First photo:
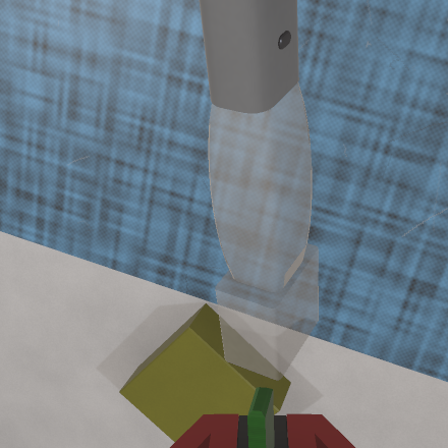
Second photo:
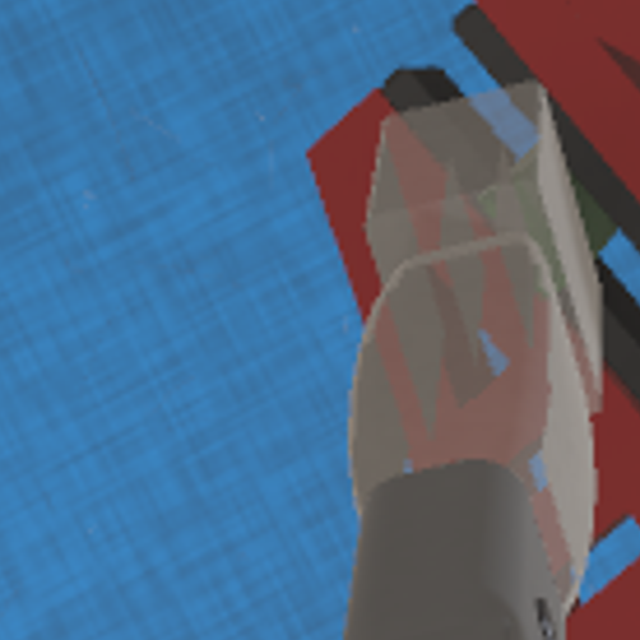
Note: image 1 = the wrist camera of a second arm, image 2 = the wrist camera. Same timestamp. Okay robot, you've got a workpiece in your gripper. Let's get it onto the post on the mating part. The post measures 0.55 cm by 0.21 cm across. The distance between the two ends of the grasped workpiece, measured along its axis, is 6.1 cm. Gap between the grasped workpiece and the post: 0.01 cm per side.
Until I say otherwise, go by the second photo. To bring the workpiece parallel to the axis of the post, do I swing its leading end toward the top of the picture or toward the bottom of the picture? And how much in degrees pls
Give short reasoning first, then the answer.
Leading end at (493, 206)
30 mm back along its center line: (465, 543)
If it were straight, that would be at (328, 367)
The difference has a component of 177.7 px toward the bottom of the picture
At about 28.41 px/mm, that's 177.7 / 28.41 = 6.3 mm
Its tail end leans asin(6.3 / 30) = 12° that way, so its leading end points toward the top of the picture
Answer: Down, 12 degrees
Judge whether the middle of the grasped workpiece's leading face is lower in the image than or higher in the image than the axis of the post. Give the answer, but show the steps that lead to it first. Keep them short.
Leading end at (493, 206), post at (527, 240)
Gap along the axis ≈ 6.6 mm
Pushed straight on, it lands at (520, 179)
Its miss has a component of 60.0 px toward the top of the picture
Scale that way ≈ 21.69 px/mm
Offset = 60.0 / 21.69 = 2.8 mm
Answer: Higher
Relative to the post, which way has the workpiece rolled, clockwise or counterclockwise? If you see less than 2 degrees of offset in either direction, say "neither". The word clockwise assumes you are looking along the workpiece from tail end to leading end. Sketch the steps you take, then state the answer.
Across its leading end, its midline runs from (413, 225) to (572, 187)
Matched to the post, that would run from (425, 248) to (562, 164)
So it's rolled about 19° clockwise
Answer: Clockwise
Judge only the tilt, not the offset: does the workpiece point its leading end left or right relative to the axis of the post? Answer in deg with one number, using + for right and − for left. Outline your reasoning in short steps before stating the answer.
Leading end at (493, 206)
30 mm back along its center line: (465, 543)
If it were straight, that would be at (328, 367)
The difference has a component of 129.8 px right
At about 28.52 px/mm, that's 129.8 / 28.52 = 4.6 mm
Its tail end leans asin(4.6 / 30) = 9° that way, so its leading end points left
Answer: -9
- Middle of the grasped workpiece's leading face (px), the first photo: (273, 340)
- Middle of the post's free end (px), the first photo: (260, 398)
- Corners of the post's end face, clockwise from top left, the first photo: (259, 387), (268, 387), (261, 411), (252, 410)
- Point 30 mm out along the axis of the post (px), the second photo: (380, 400)
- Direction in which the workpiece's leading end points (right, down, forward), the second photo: [0.02, -0.33, 0.94]
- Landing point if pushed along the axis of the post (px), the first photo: (274, 387)
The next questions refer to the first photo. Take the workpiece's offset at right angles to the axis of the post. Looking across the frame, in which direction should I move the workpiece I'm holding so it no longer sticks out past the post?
To the left.
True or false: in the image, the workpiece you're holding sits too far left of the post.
False
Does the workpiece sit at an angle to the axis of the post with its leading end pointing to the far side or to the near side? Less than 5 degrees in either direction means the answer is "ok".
Far side
